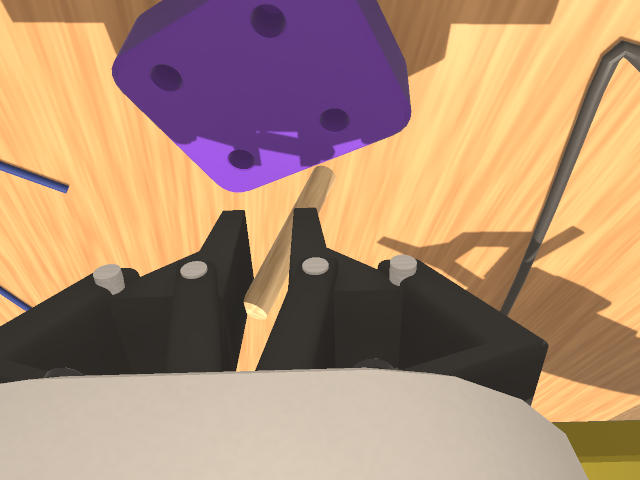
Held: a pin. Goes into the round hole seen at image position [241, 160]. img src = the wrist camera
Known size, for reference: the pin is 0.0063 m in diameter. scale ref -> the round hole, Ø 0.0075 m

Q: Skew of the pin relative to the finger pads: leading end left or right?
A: right
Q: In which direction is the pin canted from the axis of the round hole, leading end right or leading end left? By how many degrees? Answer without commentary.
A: 18° right
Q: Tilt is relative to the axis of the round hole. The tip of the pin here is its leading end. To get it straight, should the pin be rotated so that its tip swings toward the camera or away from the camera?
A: Away from the camera
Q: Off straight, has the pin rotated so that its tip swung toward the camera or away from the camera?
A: Toward the camera
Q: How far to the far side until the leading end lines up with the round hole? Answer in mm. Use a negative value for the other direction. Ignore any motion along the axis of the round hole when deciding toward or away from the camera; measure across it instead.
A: 7.3
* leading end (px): (324, 174)
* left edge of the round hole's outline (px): (227, 158)
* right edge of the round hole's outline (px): (254, 162)
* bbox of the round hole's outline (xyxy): [227, 150, 254, 170]
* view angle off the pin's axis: 49°
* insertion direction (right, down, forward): [0.05, -0.80, 0.60]
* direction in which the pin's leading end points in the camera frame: [0.35, -0.75, 0.56]
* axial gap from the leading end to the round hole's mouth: 8.0 mm
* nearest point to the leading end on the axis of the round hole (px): (236, 181)
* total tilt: 18°
